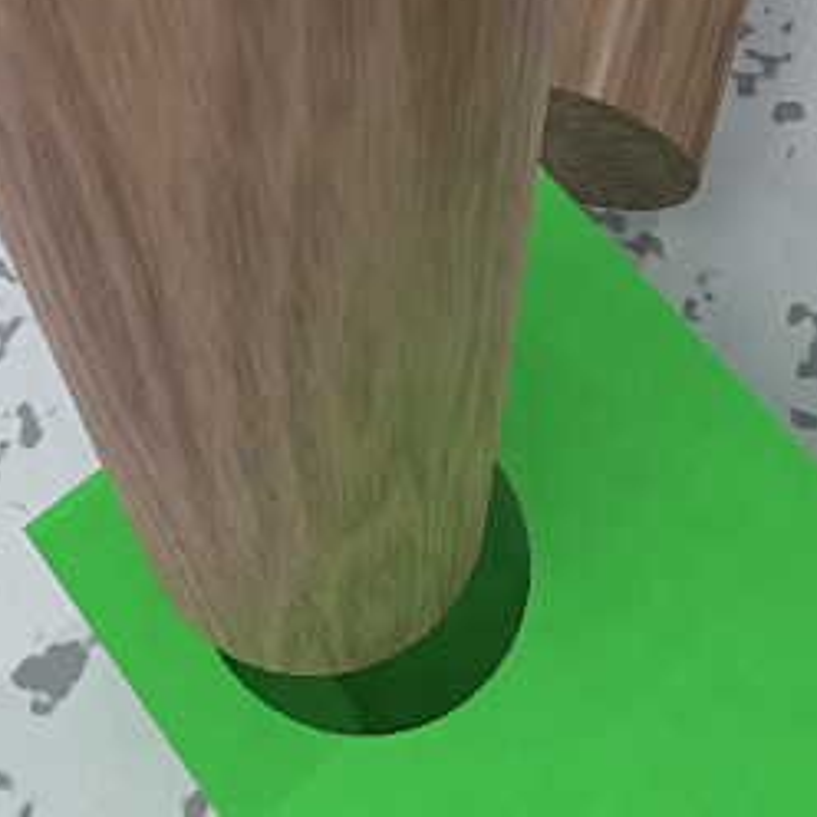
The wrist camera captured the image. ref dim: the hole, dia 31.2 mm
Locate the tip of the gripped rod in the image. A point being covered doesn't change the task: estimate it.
[307, 489]
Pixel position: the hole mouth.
[359, 555]
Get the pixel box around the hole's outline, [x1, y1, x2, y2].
[191, 389, 530, 736]
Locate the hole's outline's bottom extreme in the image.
[368, 736]
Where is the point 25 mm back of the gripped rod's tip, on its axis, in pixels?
[295, 405]
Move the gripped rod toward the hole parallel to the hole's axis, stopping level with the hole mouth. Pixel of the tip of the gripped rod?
[318, 528]
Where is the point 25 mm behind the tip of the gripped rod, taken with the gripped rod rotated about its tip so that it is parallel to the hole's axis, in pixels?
[284, 406]
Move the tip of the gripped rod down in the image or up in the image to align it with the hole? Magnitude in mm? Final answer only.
2.6 mm down
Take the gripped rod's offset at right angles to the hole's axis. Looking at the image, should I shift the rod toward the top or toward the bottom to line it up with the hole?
Shift it toward the bottom of the image.
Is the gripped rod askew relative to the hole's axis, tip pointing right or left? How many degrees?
2 degrees left
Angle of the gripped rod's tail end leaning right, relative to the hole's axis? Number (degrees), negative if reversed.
+2
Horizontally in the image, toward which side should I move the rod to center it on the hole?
The right.
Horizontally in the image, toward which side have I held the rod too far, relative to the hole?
The left.
